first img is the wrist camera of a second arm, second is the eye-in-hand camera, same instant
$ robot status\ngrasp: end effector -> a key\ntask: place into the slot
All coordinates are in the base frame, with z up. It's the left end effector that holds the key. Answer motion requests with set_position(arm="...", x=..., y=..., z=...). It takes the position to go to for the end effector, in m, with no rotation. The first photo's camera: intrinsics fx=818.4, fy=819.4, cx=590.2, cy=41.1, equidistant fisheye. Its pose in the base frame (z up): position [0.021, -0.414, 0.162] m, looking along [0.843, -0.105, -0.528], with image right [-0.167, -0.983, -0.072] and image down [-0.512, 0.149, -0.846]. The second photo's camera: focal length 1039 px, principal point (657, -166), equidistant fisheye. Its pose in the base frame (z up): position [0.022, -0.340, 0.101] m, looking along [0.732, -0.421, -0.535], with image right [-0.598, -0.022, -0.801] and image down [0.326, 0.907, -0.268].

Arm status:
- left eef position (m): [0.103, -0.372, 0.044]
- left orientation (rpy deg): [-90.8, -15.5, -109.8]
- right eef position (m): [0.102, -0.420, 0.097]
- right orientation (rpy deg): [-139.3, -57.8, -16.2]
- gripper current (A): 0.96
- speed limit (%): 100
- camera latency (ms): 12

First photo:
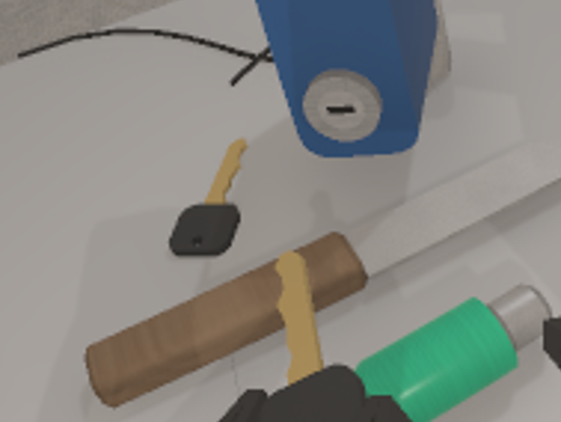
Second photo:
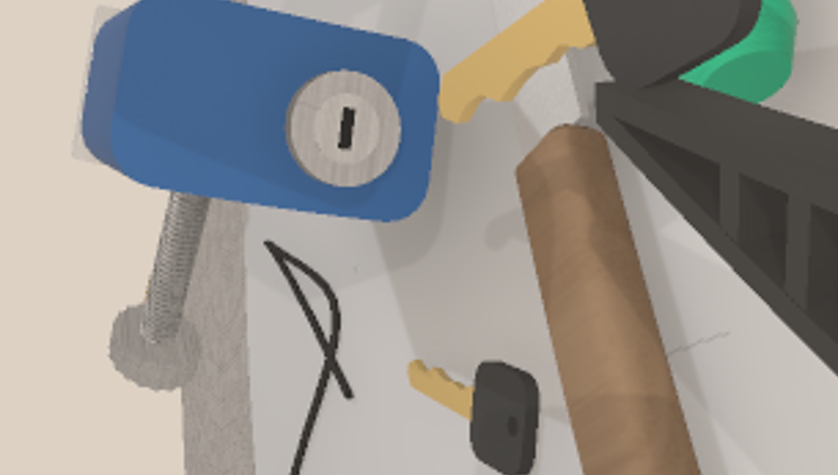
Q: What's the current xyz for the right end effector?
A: [0.102, -0.420, 0.097]

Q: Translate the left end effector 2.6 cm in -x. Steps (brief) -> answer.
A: Now at [0.103, -0.372, 0.044]
Move by [-0.026, 0.000, 0.000]
x: 0.103 - 0.026 = 0.077
y: -0.372 + 0.000 = -0.372
z: 0.044 + 0.000 = 0.044
=> set_position(arm="left", x=0.077, y=-0.372, z=0.044)
